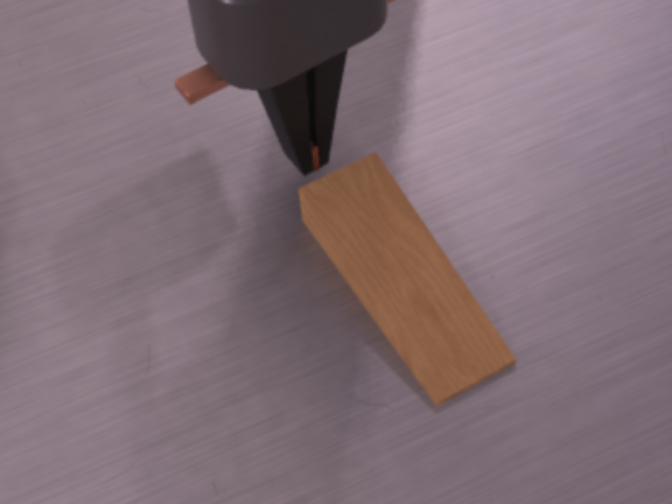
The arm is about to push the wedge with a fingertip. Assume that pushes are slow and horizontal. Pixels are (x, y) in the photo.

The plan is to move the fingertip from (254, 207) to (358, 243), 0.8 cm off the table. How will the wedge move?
It slides, and turns clockwise by about 15° (seen from above).
